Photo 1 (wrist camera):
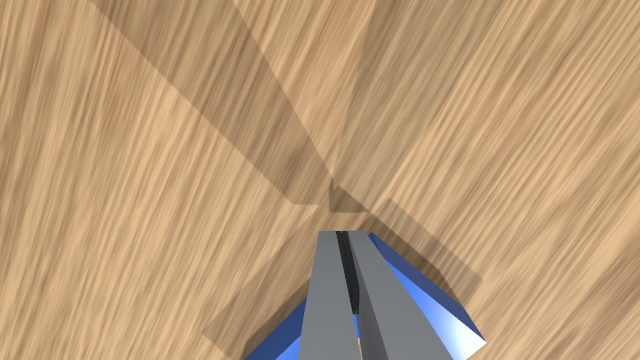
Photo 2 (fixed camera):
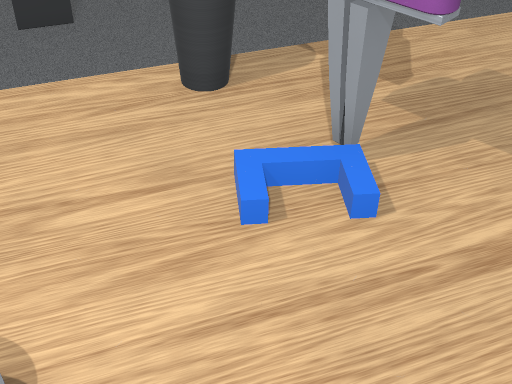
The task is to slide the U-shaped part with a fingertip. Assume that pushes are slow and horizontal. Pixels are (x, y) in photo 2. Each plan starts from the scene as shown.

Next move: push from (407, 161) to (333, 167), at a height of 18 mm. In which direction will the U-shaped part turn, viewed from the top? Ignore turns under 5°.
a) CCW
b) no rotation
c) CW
b

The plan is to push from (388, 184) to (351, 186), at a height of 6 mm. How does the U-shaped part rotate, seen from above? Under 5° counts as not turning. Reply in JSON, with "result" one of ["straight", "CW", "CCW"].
{"result": "straight"}

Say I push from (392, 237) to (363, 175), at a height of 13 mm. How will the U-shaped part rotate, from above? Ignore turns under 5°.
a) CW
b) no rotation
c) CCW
c

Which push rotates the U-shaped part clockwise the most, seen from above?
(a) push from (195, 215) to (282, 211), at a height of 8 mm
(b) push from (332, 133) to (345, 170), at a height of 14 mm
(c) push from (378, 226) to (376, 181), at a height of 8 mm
(b)

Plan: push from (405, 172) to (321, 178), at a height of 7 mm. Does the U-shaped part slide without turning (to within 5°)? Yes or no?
Yes

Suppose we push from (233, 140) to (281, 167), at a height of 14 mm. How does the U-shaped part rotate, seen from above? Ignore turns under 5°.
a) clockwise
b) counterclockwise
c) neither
b

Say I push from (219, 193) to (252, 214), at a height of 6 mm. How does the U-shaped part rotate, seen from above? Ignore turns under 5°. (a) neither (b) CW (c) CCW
c
